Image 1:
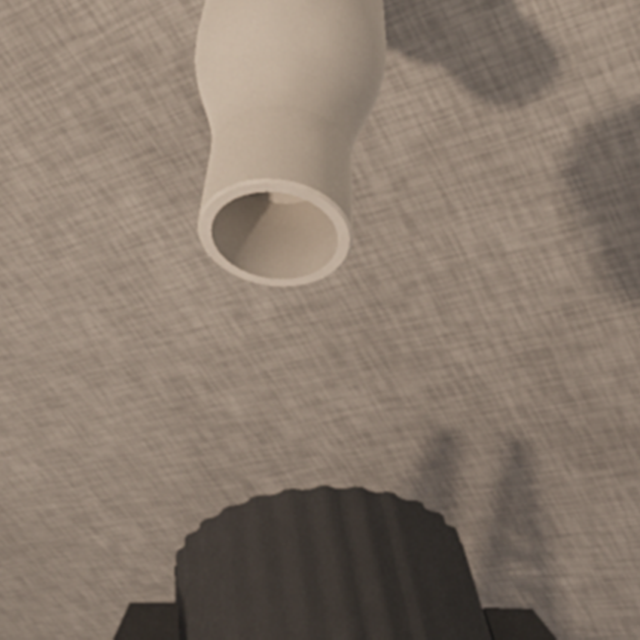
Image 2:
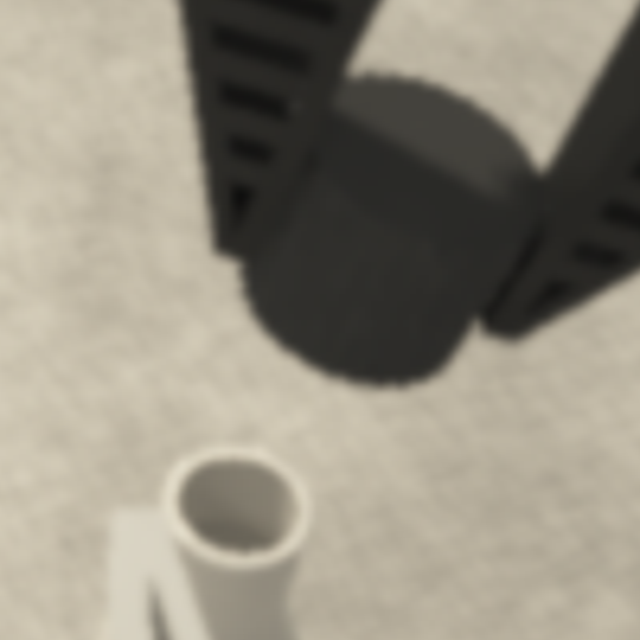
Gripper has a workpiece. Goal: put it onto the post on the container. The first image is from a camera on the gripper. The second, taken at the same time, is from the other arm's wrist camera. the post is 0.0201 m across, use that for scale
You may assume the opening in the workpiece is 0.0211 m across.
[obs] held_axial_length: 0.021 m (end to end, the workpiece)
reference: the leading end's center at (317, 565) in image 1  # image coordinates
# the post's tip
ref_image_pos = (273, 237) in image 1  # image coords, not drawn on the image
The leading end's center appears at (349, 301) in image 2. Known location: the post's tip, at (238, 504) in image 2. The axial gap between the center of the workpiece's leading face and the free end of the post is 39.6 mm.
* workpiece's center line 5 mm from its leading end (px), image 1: (326, 624)
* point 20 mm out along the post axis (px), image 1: (262, 369)
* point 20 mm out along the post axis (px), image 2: (263, 405)
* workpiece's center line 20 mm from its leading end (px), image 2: (424, 162)
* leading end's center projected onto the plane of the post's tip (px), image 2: (287, 513)
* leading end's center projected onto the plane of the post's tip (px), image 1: (323, 245)
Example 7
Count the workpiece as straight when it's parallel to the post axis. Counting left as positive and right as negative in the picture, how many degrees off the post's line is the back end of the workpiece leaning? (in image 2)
-10°
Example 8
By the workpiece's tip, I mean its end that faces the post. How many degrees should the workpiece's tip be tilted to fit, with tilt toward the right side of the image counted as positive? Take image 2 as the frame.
10°
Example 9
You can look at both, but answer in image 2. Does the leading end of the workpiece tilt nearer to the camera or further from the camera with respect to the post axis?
nearer
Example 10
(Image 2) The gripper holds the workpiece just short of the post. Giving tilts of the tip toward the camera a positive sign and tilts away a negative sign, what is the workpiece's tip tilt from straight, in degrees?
+5°
